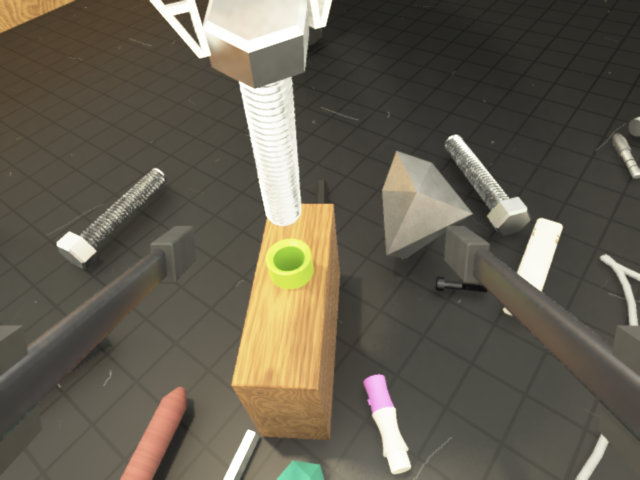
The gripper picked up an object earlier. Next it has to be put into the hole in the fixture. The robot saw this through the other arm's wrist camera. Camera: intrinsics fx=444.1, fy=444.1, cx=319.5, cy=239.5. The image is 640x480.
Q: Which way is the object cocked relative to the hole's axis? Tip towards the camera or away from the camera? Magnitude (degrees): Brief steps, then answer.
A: Tip at [283, 211]
50 mm back along its center line: [273, 140]
If it were straight, that would be at [263, 117]
The difference has a component of 20.8 px towards the camera
At about 1.62 px/mm, that's 20.8 / 1.62 = 12.8 mm
Its back end leans asin(12.8 / 50) = 15° that way, so its tip points away from the camera
Final answer: away, 15°
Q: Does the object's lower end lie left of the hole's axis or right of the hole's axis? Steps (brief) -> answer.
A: Tip at [283, 211], hole at [288, 255]
Gap along the axis ≈ 31.4 mm
Pushed straight in, it lands at [293, 255]
Its miss has a component of 4.9 px right
Scale that way ≈ 1.98 px/mm
Offset = 4.9 / 1.98 = 2.5 mm
Final answer: right
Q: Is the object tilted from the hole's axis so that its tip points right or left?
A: left
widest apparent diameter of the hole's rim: 33 px
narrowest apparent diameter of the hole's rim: 25 px
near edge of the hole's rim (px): [291, 268]
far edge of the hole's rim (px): [285, 243]
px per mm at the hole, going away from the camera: 1.5
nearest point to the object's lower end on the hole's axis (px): [278, 212]
